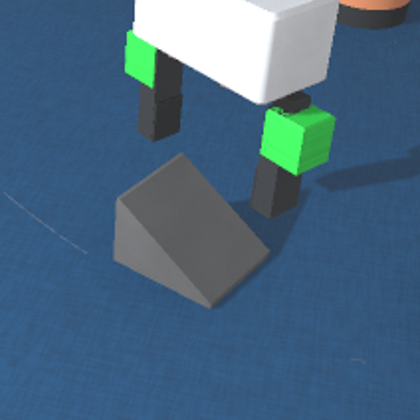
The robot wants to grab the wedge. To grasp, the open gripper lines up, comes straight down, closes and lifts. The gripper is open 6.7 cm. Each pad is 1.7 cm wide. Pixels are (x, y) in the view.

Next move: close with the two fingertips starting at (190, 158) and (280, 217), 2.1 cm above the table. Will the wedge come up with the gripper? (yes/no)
no
